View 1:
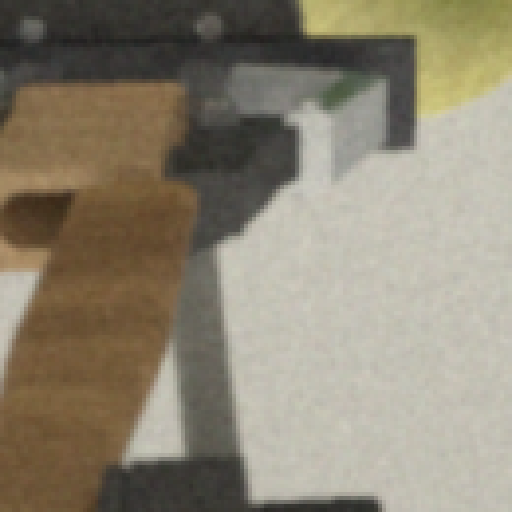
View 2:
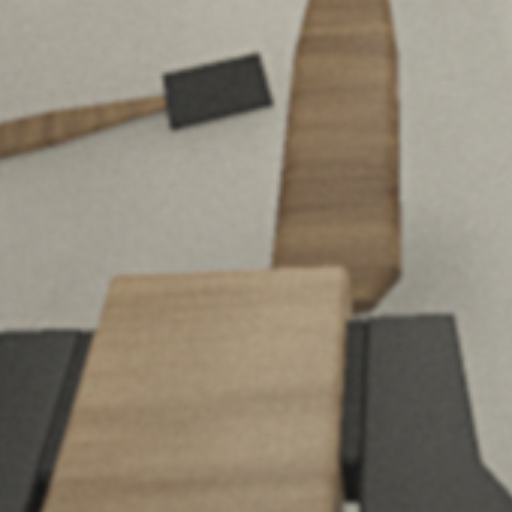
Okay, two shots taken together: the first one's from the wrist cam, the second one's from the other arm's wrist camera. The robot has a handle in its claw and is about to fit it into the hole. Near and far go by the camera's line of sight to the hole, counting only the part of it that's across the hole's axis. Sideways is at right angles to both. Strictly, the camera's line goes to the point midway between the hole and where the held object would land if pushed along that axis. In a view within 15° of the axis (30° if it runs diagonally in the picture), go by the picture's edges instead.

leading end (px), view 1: [139, 192]
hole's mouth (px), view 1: [64, 219]
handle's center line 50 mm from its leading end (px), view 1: [74, 391]
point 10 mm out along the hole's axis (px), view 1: [51, 248]
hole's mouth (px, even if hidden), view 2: [238, 307]
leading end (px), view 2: [334, 309]
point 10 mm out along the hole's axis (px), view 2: [250, 232]
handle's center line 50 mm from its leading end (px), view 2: [348, 19]
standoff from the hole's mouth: 2 mm
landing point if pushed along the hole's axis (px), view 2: [333, 324]
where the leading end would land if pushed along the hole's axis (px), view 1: [141, 187]
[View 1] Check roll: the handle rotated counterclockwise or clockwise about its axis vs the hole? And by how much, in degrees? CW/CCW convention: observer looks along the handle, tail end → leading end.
0°
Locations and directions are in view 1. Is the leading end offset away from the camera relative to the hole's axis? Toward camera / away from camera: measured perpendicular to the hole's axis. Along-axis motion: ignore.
no
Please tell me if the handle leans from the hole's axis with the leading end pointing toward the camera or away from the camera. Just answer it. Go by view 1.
toward
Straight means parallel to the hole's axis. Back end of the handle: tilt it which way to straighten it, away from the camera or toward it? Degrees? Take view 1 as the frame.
Toward the camera, 2°
